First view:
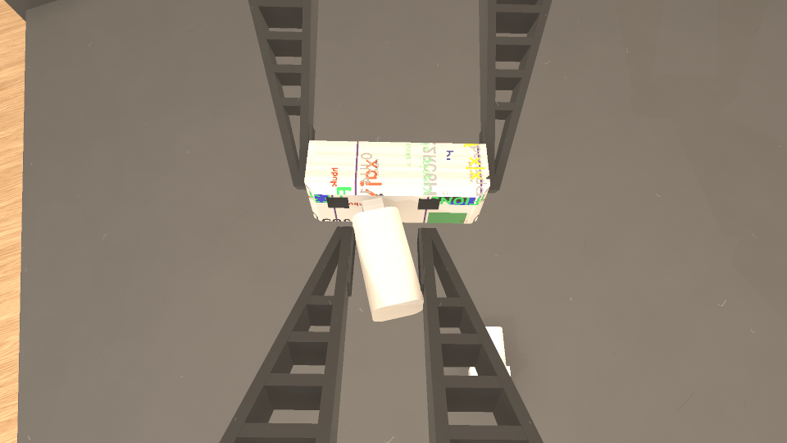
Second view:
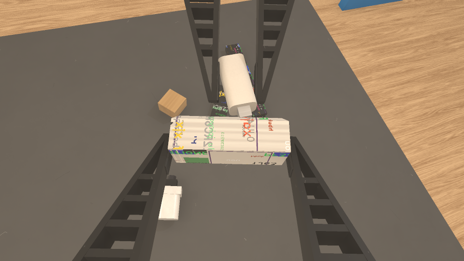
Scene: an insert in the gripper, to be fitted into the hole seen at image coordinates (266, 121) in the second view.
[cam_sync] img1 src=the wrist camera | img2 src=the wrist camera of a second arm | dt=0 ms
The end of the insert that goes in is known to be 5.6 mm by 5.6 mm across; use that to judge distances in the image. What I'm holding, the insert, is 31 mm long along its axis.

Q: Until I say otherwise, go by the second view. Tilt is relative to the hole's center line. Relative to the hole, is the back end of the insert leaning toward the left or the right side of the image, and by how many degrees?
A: Toward the left side, 13 degrees

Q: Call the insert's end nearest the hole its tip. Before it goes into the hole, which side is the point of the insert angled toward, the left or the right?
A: It's angled toward the right.

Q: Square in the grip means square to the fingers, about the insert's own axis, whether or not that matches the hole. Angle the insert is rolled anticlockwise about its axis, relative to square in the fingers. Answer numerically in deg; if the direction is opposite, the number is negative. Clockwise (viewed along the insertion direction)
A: 0

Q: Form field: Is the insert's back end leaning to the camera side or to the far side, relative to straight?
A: The back end leans 3° to the camera side.

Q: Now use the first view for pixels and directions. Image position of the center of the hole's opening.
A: [337, 202]

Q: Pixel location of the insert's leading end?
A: [371, 204]

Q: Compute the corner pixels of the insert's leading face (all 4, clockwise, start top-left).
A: [361, 200], [381, 197], [381, 207], [362, 211]

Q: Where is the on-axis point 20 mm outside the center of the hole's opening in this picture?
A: [332, 269]

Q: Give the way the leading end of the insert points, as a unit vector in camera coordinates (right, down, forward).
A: [-0.23, -0.85, 0.48]

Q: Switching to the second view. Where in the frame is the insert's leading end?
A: [245, 118]

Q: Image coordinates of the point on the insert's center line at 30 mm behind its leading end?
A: [231, 63]

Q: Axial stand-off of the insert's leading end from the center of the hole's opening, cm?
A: 0.09 cm

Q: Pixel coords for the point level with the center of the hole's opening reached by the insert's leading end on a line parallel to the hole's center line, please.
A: [245, 120]

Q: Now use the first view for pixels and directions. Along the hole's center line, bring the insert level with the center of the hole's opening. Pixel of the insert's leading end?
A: [371, 201]
